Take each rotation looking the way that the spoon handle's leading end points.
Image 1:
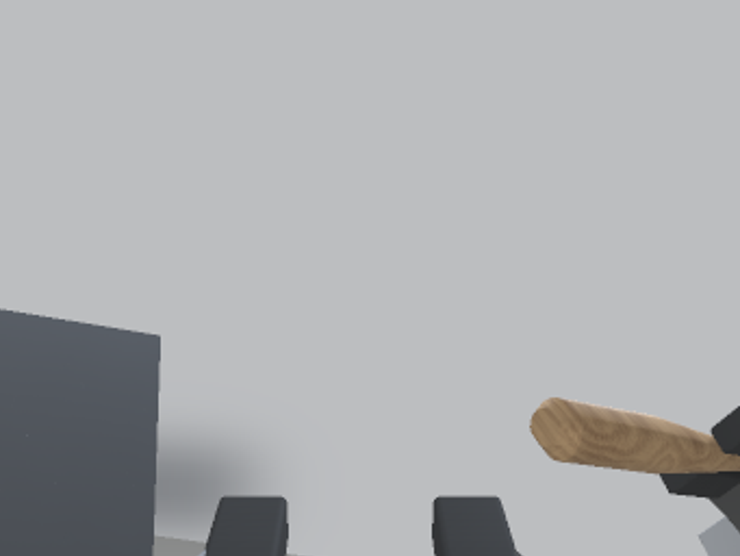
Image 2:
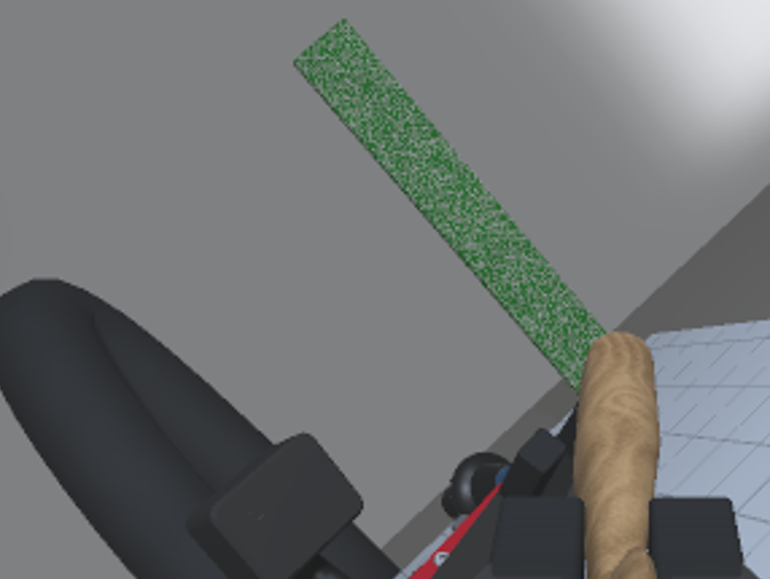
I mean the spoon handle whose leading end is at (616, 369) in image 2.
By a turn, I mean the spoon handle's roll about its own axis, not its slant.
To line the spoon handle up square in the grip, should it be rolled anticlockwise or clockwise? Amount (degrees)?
Anticlockwise, 13°

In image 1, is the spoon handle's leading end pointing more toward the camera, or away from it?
Toward

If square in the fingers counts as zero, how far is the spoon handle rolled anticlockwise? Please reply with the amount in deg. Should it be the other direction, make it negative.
-13
